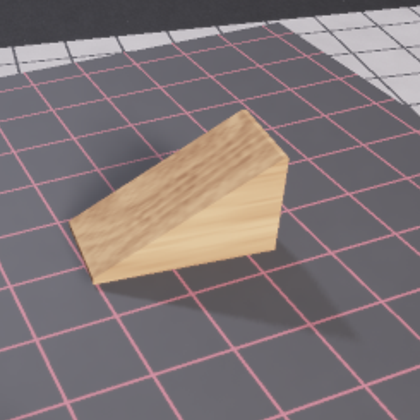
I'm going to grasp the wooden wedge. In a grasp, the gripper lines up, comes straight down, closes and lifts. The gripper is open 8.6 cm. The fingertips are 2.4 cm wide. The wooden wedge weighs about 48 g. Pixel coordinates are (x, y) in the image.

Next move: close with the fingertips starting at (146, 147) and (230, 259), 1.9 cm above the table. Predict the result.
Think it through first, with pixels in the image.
Way in: clear.
The fingers overlap it by 1.6 cm from their tips.
Width at the pads: 4.1 cm
Once gripped, the pads press on it head-on.
Weight: about 48 g
Center of mass: (196, 204), 0.5 cm horizontally from the middle of where it's gripped
The pads can hold that.
Answer: It's held firmly, and lifts cleanly.
